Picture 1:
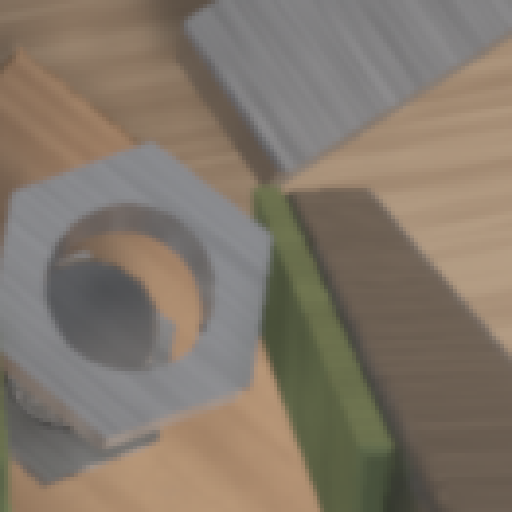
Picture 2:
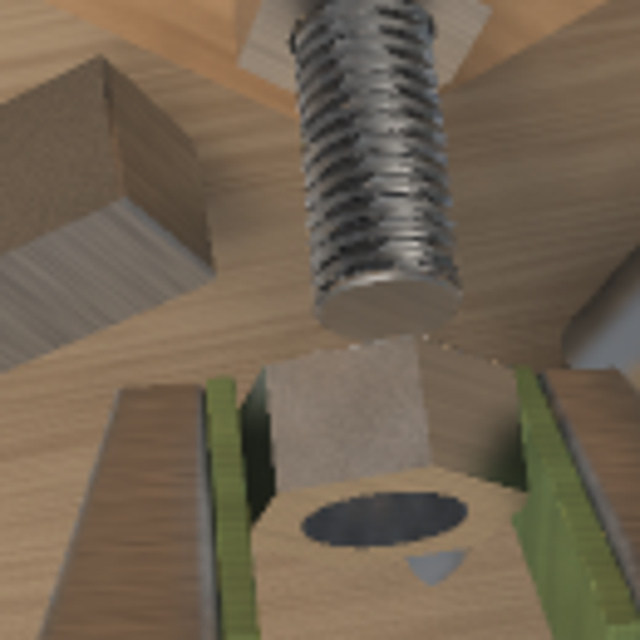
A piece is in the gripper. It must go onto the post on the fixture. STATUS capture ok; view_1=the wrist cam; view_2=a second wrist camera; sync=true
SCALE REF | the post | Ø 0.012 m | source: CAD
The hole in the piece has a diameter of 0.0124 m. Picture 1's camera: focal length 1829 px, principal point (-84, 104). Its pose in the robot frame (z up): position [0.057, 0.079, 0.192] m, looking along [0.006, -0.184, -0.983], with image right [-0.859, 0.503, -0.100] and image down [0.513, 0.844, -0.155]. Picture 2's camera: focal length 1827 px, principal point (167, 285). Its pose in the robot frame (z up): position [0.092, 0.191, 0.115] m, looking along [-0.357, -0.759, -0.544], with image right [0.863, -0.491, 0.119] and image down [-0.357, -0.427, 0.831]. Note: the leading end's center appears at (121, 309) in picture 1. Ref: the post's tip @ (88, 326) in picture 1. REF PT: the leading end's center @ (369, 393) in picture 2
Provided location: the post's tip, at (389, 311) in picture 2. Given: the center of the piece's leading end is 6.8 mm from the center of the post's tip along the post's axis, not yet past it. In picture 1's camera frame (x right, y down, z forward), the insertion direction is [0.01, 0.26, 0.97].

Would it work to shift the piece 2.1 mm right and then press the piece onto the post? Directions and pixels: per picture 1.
Not yet. That move goes the wrong way. Move the piece 2.1 mm left. Then push it straight on.
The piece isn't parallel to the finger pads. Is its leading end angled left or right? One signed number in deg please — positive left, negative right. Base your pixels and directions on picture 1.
-2
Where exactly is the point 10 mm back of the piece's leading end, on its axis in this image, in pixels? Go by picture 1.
(129, 287)
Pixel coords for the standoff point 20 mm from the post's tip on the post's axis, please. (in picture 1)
(110, 287)
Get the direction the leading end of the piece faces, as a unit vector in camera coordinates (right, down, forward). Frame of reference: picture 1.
[0.05, 0.27, 0.96]
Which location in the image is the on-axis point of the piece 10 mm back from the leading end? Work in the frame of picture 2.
(384, 518)
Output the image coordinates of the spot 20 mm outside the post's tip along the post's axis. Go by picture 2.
(413, 556)
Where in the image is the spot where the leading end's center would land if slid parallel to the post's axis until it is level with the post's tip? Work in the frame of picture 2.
(361, 314)
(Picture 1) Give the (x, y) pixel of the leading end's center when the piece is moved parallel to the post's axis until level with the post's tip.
(113, 321)
